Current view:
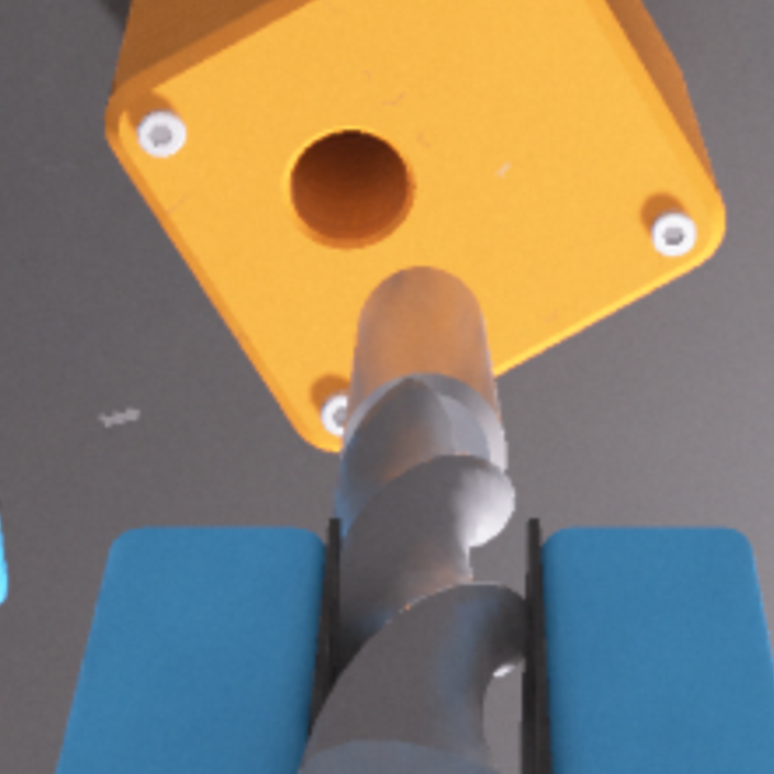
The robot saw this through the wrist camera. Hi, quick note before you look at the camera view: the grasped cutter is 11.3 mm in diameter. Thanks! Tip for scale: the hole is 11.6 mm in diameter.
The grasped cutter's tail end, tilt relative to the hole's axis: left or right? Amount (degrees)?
Left, 1°
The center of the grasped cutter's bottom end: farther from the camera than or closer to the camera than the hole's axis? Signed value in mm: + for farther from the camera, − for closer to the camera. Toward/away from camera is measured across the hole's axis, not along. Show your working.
Leading end at (420,329), hole at (348,188)
Gap along the axis ≈ 19.9 mm
Pushed straight in, it lands at (416,227)
Its miss has a component of 41.6 px farther from the camera
Scale that way ≈ 9.54 px/mm
Offset = 41.6 / 9.54 = 4.4 mm
Answer: 4.4
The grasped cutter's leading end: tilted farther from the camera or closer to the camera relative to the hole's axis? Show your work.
Leading end at (420,329)
50 mm back along its center line: (423,448)
If it were straight, that would be at (438,687)
The difference has a component of 214.6 px closer to the camera
At about 12.84 px/mm, that's 214.6 / 12.84 = 16.7 mm
Its tail end leans asin(16.7 / 50) = 20° that way, so its leading end points farther from the camera
Answer: Farther
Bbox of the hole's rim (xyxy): [289, 133, 408, 243]
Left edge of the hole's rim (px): (288,191)
